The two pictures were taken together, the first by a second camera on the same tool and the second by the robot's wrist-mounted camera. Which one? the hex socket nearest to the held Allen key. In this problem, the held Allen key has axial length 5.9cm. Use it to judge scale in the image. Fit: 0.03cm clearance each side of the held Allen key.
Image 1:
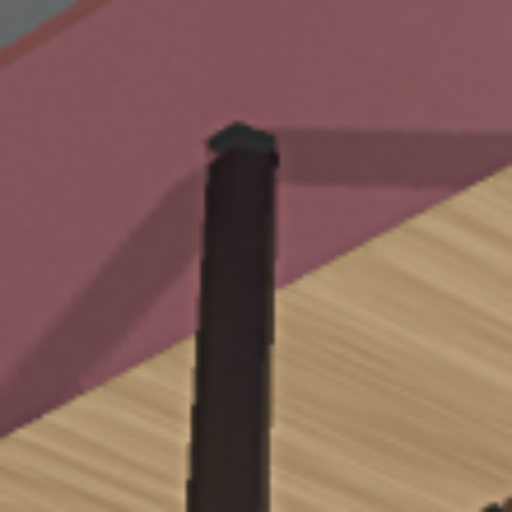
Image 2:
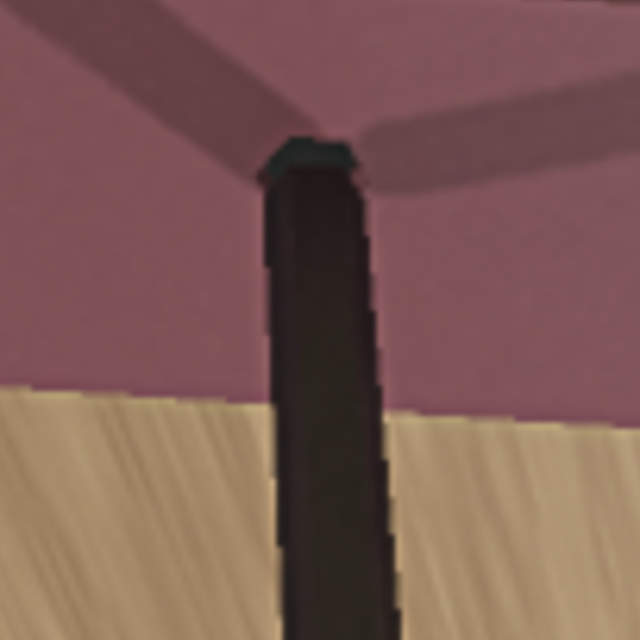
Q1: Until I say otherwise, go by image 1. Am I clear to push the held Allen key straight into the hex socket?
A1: Not yet. Turn the held Allen key 5 degrees clockwise, as seen from its tail end. Then slide it straight in.
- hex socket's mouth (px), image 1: (241, 154)
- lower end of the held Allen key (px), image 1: (242, 170)
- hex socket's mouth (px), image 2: (312, 179)
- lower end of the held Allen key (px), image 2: (313, 196)
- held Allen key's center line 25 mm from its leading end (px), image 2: (336, 545)
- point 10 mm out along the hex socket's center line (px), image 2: (320, 306)
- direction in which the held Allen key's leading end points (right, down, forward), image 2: [0.00, -0.70, 0.72]
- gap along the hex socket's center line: 2 mm
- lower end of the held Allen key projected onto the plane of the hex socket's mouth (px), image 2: (312, 176)
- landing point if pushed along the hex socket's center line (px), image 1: (243, 155)
